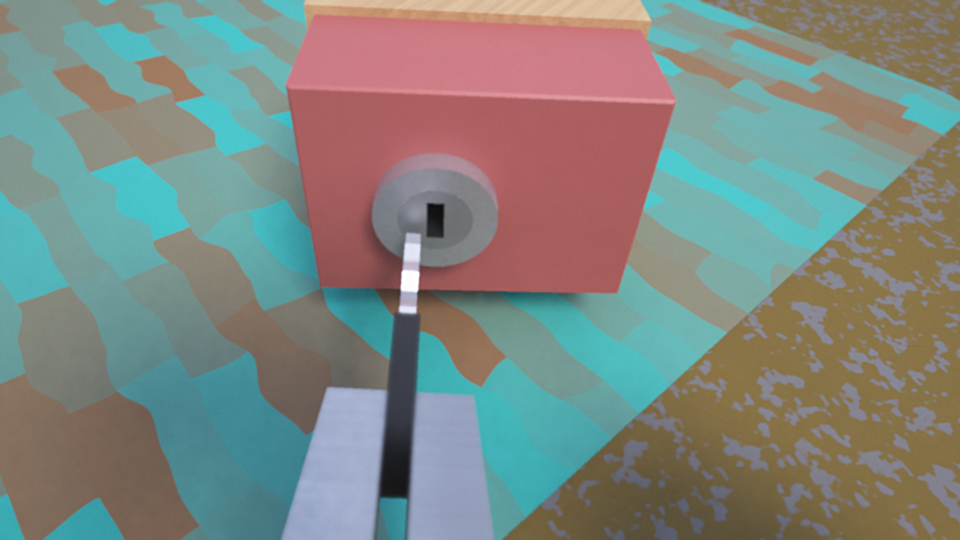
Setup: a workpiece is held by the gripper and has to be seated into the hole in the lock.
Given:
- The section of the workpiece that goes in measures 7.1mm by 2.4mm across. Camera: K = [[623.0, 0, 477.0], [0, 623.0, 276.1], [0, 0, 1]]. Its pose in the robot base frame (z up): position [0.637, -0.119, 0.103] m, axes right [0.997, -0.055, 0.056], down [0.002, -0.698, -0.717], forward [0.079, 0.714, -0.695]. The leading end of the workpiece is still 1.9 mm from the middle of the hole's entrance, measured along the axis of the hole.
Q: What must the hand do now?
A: Turn the workpiece 4° anticlockwise, as seen from its back end. Move the workpiece 3.6 mm to the right and 2.6 mm nearer to the camera. Then guide it straight in.
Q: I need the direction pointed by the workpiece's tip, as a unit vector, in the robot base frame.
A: [0.03, 1.00, 0.00]
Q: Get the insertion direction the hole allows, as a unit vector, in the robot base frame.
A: [0.03, 1.00, 0.00]
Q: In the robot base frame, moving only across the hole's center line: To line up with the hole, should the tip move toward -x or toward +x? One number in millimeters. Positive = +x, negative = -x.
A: 3.7
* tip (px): (413, 238)
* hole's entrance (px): (435, 220)
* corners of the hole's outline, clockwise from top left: (426, 202), (444, 203), (443, 237), (426, 237)
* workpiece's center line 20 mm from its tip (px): (406, 325)
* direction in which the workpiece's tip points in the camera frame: [-0.02, -0.70, 0.72]
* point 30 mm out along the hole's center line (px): (430, 358)
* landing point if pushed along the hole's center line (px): (413, 231)
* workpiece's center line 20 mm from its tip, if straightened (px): (406, 325)
